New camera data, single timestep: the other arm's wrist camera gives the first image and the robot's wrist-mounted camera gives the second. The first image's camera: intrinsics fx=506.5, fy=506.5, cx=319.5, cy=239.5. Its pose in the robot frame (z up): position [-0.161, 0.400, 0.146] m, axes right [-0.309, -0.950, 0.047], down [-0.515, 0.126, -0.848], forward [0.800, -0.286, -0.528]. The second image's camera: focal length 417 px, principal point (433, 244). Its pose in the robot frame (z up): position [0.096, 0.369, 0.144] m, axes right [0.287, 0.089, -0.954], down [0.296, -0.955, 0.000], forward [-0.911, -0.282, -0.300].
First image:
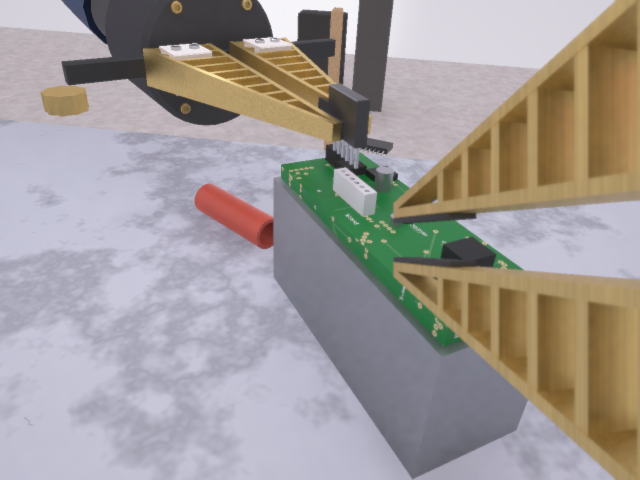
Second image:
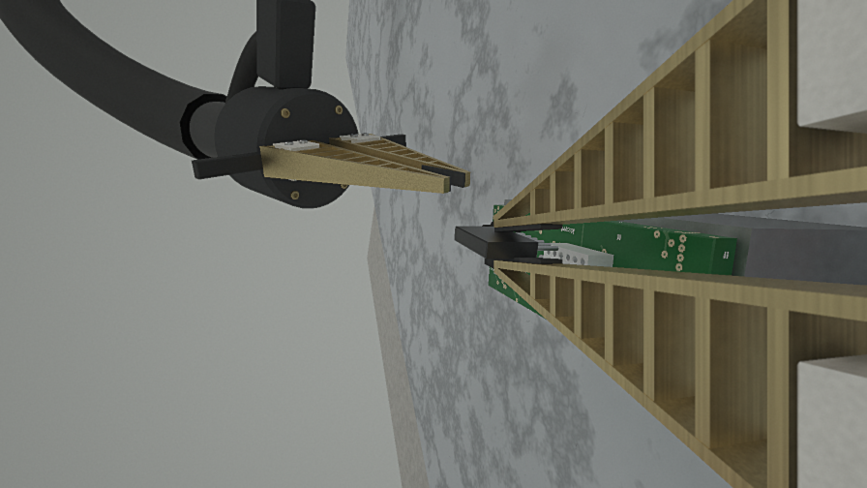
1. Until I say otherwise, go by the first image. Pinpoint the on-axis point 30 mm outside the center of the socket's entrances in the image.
(362, 97)
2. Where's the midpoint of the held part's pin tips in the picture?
(344, 158)
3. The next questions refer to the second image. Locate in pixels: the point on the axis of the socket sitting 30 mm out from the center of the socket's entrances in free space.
(473, 257)
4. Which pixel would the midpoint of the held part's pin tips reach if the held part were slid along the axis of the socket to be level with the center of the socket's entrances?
(565, 241)
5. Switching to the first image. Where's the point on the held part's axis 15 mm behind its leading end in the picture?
(347, 115)
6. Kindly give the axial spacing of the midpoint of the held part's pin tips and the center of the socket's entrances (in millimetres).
9.1
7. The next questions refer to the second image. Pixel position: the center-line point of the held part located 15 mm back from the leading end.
(494, 241)
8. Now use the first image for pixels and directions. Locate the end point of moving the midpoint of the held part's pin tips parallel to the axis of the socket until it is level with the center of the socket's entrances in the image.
(343, 182)
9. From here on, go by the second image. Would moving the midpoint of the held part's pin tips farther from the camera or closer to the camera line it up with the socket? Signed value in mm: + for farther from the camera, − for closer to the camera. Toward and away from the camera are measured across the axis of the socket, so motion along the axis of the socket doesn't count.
1.0
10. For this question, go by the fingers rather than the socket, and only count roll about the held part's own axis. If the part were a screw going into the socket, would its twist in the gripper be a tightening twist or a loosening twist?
It would be a tightening twist of 13 degrees.
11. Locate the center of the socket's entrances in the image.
(564, 256)
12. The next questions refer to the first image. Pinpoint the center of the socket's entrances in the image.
(354, 180)
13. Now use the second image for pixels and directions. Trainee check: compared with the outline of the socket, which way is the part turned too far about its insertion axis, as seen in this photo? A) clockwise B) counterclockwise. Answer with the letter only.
A
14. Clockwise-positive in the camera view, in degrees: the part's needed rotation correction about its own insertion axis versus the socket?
-4°
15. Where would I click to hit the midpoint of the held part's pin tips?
(539, 241)
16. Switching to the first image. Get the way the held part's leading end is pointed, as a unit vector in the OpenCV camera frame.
[-0.03, 0.86, 0.51]
